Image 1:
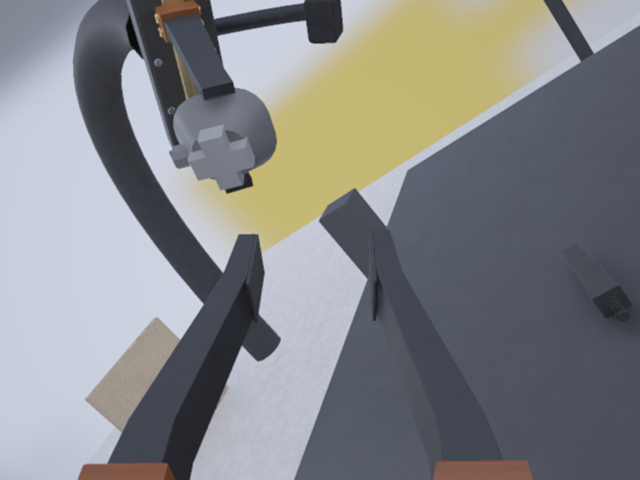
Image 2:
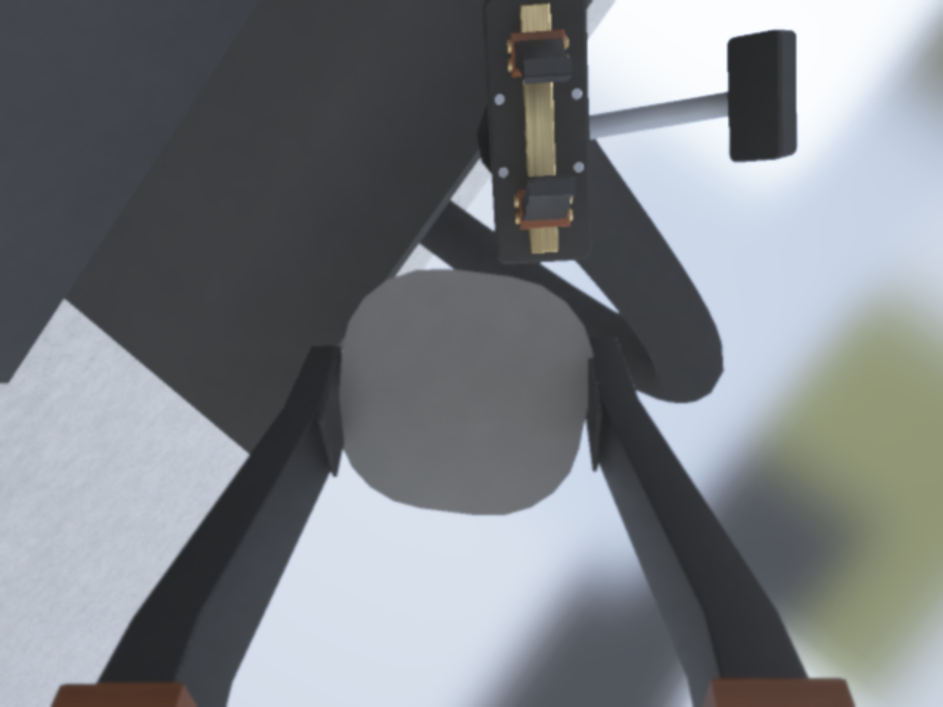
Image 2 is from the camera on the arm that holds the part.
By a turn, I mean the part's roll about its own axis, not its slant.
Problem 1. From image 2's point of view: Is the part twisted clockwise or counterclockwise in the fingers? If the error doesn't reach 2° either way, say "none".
clockwise

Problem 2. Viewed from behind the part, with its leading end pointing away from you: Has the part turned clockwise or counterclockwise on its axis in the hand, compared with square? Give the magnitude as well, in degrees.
clockwise, 10°

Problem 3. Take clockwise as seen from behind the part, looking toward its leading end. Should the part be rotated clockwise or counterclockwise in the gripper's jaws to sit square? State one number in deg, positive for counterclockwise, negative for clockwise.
10

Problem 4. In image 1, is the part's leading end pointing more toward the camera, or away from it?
toward

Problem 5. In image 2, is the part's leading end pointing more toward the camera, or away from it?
away
